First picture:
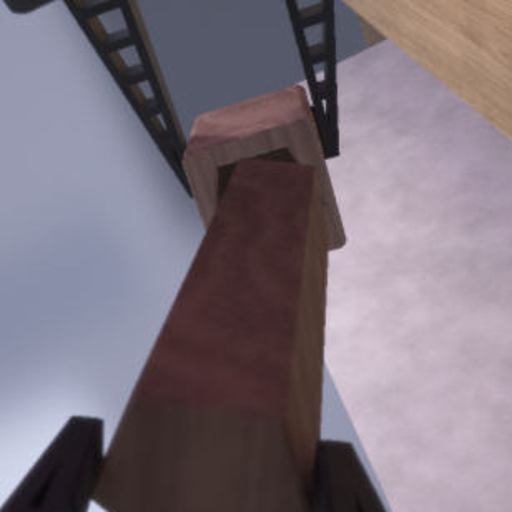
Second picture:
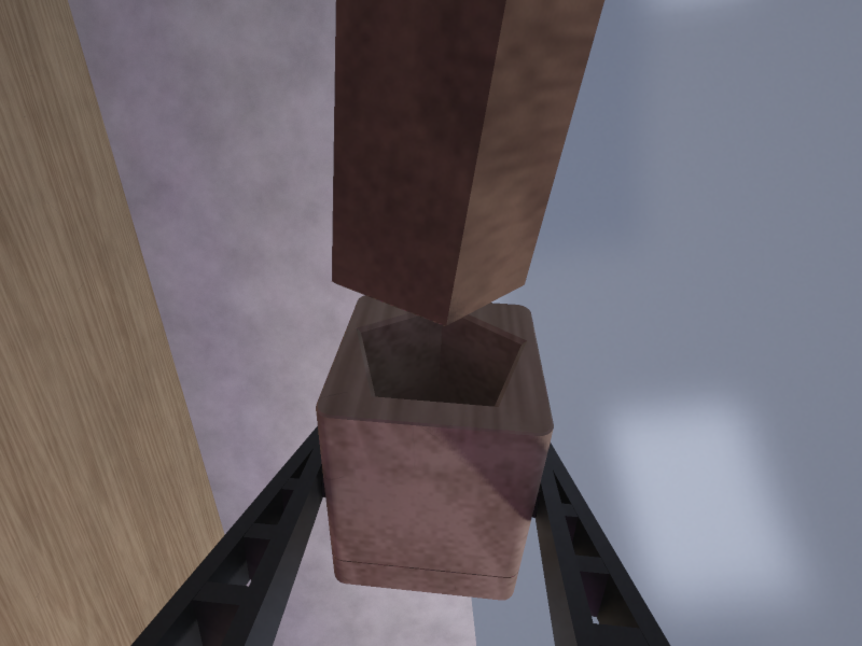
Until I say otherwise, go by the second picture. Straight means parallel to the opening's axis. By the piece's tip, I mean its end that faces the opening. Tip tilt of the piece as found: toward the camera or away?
As found, the tip is tilted 3° away from the camera.

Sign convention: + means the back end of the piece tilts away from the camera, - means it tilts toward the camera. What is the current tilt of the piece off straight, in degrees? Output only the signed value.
-3

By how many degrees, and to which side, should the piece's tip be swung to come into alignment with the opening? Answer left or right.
5 degrees, right

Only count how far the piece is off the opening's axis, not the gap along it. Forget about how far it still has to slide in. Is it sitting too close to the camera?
Yes

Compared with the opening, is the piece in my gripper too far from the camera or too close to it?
It's too close to the camera.

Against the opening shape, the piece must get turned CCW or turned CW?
CCW

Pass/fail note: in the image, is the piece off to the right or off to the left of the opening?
Off to the left

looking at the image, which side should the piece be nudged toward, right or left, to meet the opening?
right
